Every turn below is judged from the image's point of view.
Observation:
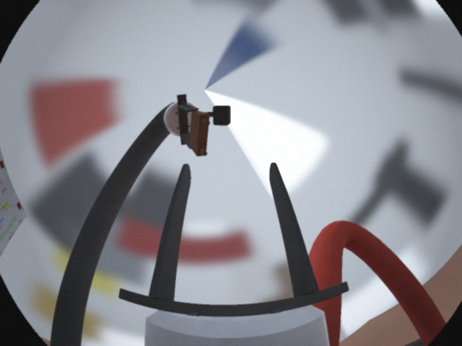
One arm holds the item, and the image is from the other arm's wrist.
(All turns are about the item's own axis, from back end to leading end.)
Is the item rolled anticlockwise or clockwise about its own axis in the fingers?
Clockwise
